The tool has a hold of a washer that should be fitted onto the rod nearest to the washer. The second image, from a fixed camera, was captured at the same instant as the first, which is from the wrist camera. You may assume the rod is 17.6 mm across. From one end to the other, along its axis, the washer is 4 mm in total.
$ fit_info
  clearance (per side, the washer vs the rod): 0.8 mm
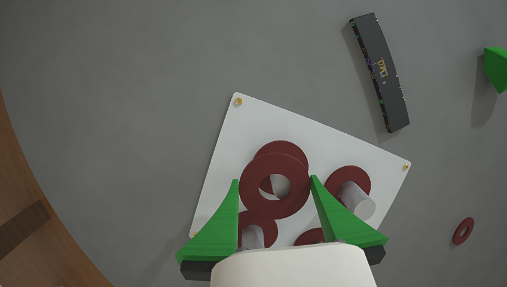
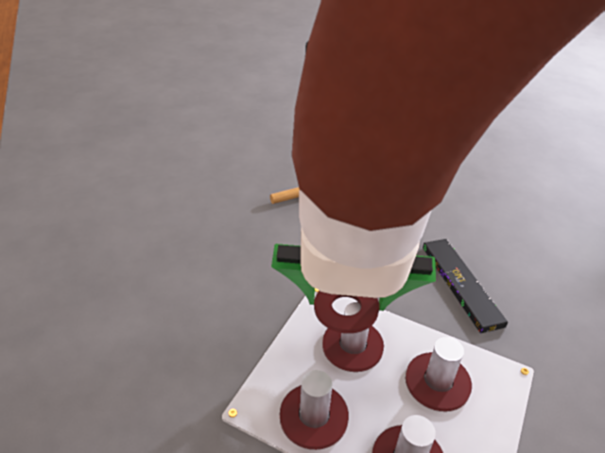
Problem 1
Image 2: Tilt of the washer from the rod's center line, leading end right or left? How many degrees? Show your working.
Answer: Leading end at (346, 308)
10 mm back along its center line: (347, 297)
If it were straight, that would be at (347, 297)
The difference has a component of 0.4 px left
At about 1.57 px/mm, that's 0.4 / 1.57 = 0.3 mm
Its rear end leans asin(0.3 / 10) = 2° that way, so its leading end points right
So: Right, 2 degrees
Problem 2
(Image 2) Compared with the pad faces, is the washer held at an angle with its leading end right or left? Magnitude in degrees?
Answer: Can't tell exactly from this view: somewhere between 17 degrees left and 19 degrees right. A closer look or another angle would help.
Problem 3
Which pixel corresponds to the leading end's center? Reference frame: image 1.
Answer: (274, 186)
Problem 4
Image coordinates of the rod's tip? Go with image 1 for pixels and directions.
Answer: (287, 187)
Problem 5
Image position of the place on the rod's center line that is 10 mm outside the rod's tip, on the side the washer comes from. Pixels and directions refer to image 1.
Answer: (289, 194)
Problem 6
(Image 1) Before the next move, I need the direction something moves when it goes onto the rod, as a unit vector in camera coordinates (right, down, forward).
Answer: [-0.02, -0.24, 0.97]
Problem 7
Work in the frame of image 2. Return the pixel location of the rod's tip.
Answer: (357, 311)
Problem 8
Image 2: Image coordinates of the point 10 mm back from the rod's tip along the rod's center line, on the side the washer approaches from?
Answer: (359, 301)
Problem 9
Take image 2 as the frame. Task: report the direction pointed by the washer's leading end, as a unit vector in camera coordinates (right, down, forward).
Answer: [-0.01, 0.77, 0.64]
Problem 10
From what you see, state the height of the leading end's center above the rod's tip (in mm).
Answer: 0.7 mm
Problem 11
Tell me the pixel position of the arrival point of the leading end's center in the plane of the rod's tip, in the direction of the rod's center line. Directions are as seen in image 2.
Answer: (346, 308)
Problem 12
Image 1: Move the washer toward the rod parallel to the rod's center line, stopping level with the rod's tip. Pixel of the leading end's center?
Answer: (274, 185)
